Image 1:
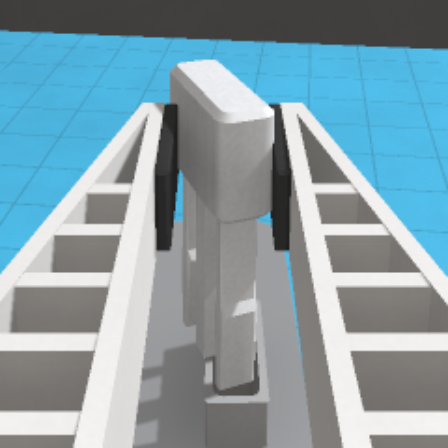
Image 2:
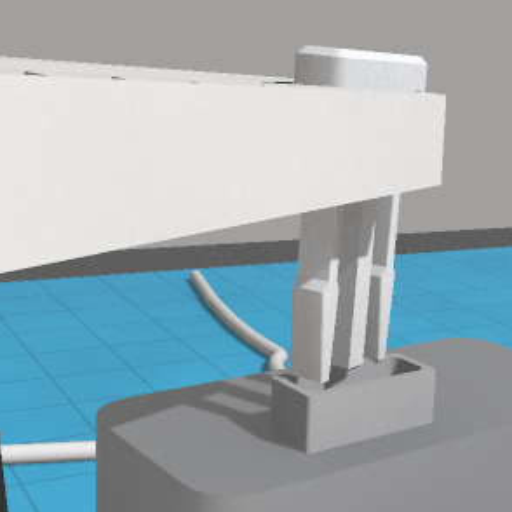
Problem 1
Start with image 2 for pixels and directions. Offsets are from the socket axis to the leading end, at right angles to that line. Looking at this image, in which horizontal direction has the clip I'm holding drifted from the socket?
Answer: To the left.

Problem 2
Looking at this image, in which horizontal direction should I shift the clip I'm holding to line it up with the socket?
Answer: To the right.

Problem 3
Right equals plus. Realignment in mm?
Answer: 2.4 mm

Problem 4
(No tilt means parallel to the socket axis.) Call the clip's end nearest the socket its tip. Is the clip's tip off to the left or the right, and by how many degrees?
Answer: The left, 2°

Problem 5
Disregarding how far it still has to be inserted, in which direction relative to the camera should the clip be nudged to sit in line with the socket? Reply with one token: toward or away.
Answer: toward

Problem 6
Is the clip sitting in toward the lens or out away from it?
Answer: out
